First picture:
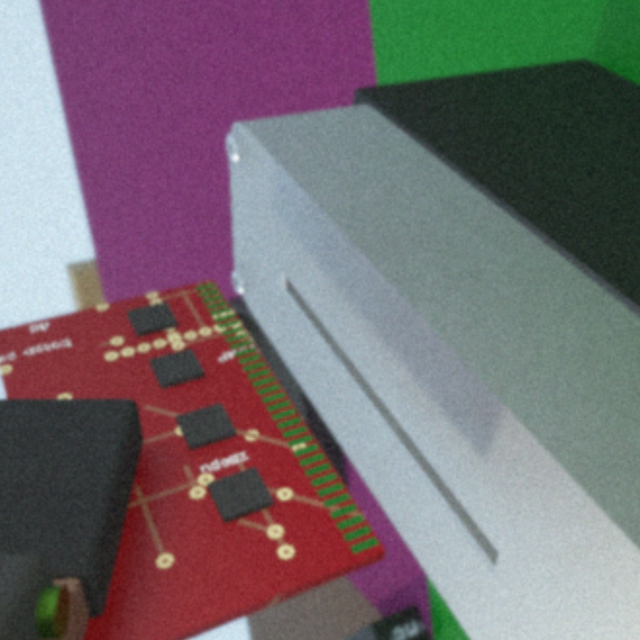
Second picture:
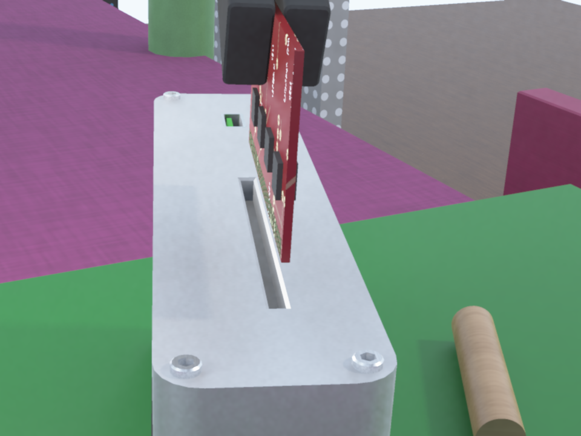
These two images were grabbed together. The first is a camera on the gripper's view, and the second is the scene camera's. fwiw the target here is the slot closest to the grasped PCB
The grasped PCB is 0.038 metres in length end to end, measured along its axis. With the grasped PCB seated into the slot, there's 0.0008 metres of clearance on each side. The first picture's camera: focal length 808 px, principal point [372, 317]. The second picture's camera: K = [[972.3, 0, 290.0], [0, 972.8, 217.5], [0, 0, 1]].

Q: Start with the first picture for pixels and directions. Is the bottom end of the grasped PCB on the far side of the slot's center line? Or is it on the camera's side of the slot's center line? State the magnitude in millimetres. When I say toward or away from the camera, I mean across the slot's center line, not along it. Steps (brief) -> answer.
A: The first picture: leading end at [284, 393], slot at [368, 395]
The second picture: leading end at [266, 193], slot at [260, 233]
Let g be the gap along the axis, d the offset away from the first picture's camera, and s the offset downward in the first picture
s ≈ -4.0 mm
In the first picture it looks 12.3 mm out along the axis: 0.92 g + 0.38 d + 0.01 s = 12.3
In the second picture it looks 0.9 mm across the axis (right is positive): 0.78 d + 0.62 s = 0.9
Solving: g = 11.6 mm, d = 4.3 mm
Answer: 4.3 mm to the far side

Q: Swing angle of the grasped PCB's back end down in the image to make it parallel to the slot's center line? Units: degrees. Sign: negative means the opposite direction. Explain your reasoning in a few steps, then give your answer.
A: Leading end at [284, 393]
20 mm back along its center line: [155, 432]
If it were straight, that would be at [155, 431]
The difference has a component of 1.4 px down in the image
At about 6.97 px/mm, that's 1.4 / 6.97 = 0.2 mm
Its back end leans asin(0.2 / 20) = 1° that way, so its leading end points up in the image
Answer: -1

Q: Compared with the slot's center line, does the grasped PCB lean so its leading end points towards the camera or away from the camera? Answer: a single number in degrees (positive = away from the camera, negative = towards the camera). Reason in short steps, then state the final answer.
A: If it were straight, the grasped PCB would be seen about 73° from end-on
It's seen about 74° from end-on
Its back end leans 74 - 73 = 1° away from the camera, so its leading end points towards the camera
Answer: -1

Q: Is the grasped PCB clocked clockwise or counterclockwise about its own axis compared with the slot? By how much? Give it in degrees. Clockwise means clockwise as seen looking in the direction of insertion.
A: 0°
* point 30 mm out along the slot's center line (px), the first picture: [178, 454]
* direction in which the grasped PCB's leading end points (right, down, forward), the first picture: [0.88, -0.24, 0.40]
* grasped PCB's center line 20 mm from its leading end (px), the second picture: [271, 100]
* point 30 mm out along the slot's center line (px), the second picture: [265, 98]
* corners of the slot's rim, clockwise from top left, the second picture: [240, 178], [253, 178], [286, 306], [269, 307]
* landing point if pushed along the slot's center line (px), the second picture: [264, 244]
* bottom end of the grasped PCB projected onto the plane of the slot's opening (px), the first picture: [350, 373]
